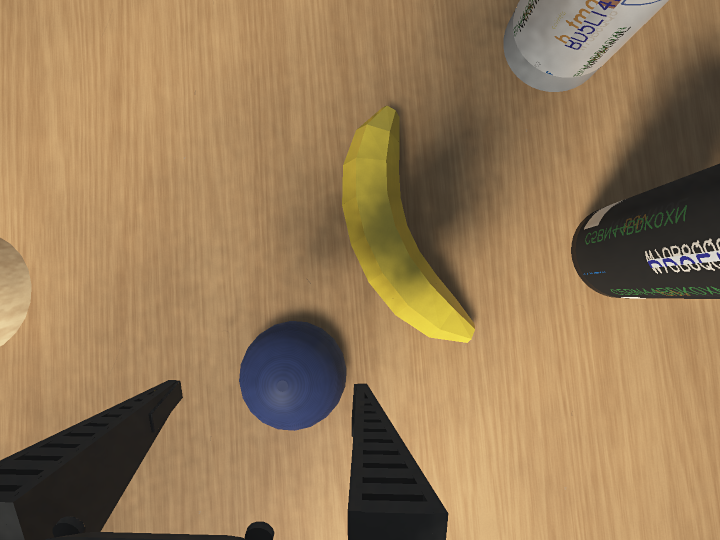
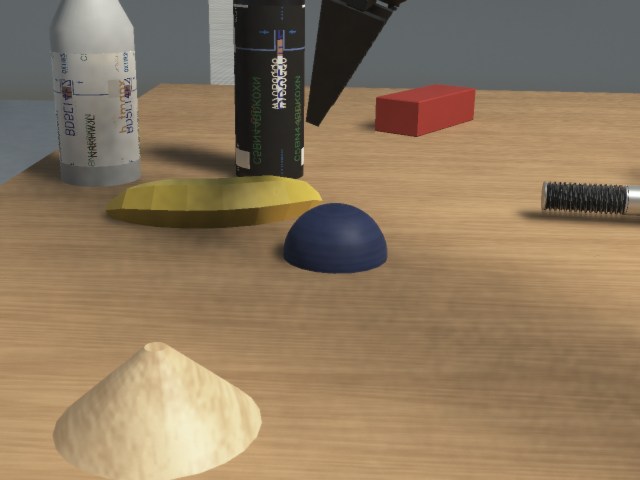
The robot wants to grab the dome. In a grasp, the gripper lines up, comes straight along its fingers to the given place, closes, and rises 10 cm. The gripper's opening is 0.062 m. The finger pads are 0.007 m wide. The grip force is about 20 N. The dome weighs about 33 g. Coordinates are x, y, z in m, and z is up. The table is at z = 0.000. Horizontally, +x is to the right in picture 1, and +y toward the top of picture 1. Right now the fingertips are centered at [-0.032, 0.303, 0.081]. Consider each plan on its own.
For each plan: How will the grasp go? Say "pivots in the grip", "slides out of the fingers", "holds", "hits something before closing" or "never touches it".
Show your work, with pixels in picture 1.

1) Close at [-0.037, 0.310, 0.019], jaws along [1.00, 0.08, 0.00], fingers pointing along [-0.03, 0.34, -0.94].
Open fingertips: [229, 351] and [347, 342]
Their height above the table: 0.019 m
Way in: clear.
The fingers overlap it by 0.011 m from their tips.
They meet a corner or a slope.
That's too steep for friction to hold.
Answer: slides out of the fingers

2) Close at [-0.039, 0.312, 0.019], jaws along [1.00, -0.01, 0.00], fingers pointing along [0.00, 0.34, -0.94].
Open fingertips: [226, 342] and [344, 344]
Their height above the table: 0.019 m
Way in: clear.
The fingers overlap it by 0.010 m from their tips.
They meet a corner or a slope.
That's too steep for friction to hold.
Answer: slides out of the fingers
